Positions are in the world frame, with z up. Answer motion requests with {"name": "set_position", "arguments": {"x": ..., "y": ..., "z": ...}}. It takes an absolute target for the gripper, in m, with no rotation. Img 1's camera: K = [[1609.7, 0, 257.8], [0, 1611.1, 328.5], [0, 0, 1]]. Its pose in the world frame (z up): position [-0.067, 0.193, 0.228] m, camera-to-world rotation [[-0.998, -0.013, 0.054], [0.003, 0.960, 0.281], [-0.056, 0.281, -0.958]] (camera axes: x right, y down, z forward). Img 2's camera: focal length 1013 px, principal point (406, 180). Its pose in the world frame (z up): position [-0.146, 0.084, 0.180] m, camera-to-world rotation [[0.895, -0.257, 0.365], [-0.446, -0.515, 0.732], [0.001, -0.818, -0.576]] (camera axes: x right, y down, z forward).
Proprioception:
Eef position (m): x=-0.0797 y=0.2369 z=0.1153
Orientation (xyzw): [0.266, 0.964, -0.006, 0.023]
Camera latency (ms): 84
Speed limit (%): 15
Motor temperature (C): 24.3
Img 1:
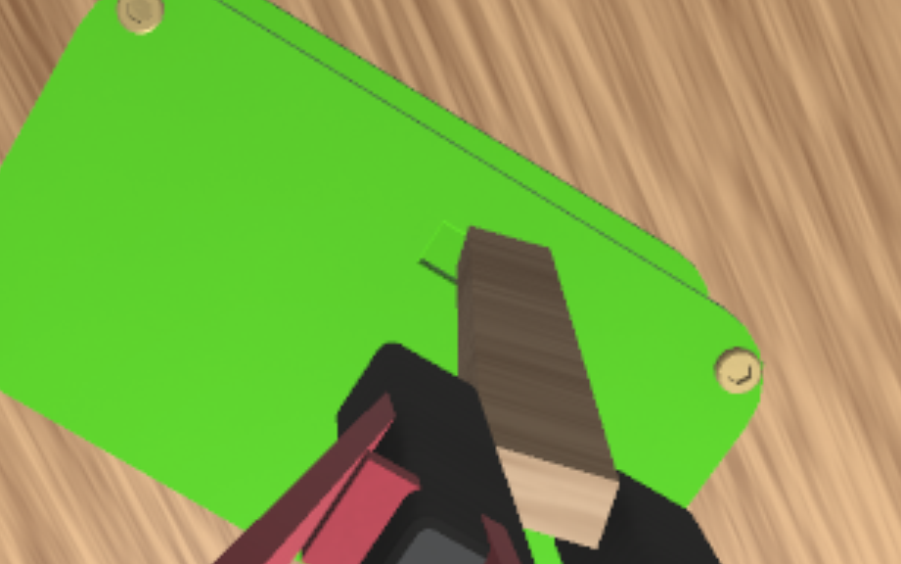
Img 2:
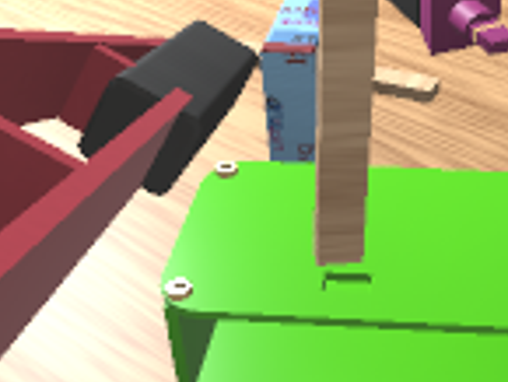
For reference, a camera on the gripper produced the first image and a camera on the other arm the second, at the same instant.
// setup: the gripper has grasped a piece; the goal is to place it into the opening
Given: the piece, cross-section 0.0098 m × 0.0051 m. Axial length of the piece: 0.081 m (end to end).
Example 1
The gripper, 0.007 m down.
{"name": "set_position", "arguments": {"x": -0.0797, "y": 0.2369, "z": 0.1083}}
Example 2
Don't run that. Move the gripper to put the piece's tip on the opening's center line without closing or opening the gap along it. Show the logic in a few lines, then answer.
Now at x=-0.0797 y=0.2369 z=0.1153
Move by x=0.0033 y=0.0036 z=0.0000
x: -0.0797 + 0.0033 = -0.0764
y: 0.2369 + 0.0036 = 0.2405
z: 0.1153 + 0.0000 = 0.1153
Answer: {"name": "set_position", "arguments": {"x": -0.0764, "y": 0.2405, "z": 0.1153}}
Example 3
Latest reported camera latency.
84 ms
